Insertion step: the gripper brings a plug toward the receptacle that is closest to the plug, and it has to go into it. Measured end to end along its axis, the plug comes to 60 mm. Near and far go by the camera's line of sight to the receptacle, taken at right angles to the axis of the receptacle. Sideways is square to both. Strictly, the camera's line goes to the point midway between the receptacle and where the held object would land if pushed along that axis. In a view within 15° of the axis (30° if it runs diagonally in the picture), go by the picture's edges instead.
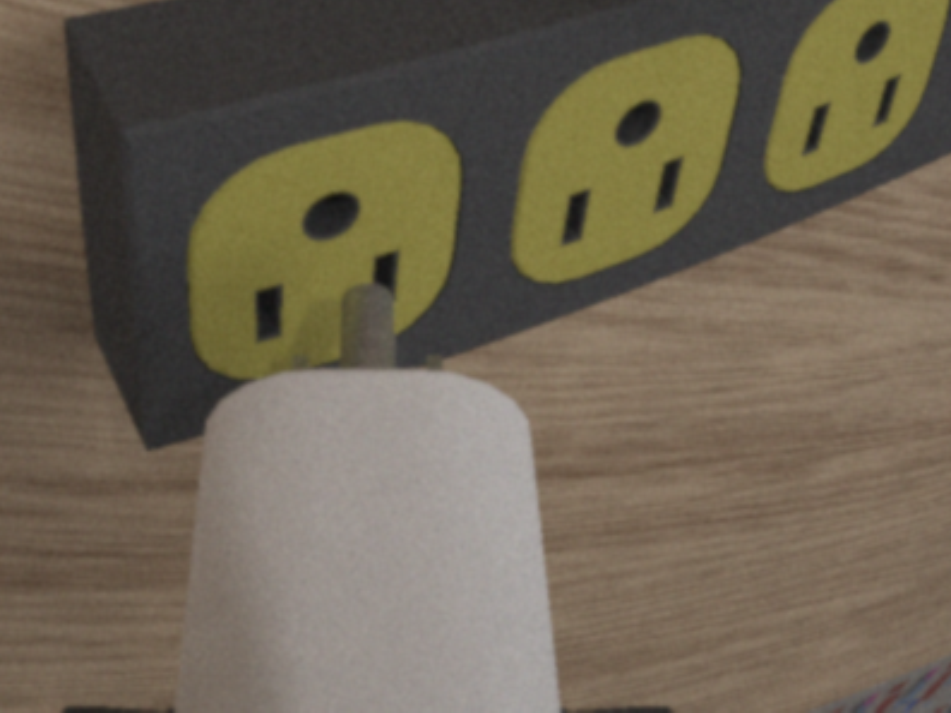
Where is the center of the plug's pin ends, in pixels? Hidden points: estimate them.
[367, 339]
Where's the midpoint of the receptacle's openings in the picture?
[329, 260]
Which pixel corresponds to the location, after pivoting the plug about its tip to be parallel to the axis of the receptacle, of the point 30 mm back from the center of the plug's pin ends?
[531, 574]
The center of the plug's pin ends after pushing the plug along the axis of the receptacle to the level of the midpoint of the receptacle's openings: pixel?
[328, 281]
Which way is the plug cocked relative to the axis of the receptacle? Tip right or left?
right
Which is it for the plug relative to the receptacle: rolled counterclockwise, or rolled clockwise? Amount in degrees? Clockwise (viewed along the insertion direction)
counterclockwise, 3°
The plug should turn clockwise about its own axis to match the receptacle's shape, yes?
yes
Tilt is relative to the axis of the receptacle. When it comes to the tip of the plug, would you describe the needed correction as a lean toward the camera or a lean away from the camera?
Toward
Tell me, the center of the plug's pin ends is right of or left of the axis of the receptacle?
left
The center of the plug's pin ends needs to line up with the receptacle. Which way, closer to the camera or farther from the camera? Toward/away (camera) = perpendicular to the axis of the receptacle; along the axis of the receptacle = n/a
closer
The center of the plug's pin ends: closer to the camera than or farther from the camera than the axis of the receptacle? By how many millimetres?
farther, 3 mm
